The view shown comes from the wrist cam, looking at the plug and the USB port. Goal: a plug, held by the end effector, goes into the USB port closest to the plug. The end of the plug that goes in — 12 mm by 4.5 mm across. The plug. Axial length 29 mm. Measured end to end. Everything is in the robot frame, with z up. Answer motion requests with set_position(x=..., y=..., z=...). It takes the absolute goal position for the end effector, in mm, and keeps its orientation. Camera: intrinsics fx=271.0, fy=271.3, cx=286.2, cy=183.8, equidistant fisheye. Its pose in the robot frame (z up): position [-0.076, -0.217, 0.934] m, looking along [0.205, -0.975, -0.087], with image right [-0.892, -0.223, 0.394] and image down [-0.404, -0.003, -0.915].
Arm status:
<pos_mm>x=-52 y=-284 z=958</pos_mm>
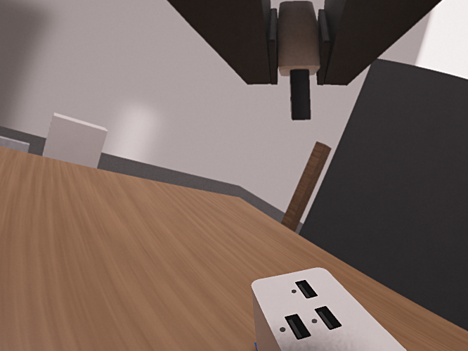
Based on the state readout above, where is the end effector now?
x=-52 y=-284 z=958
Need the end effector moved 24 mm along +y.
set_position(x=-52, y=-260, z=958)
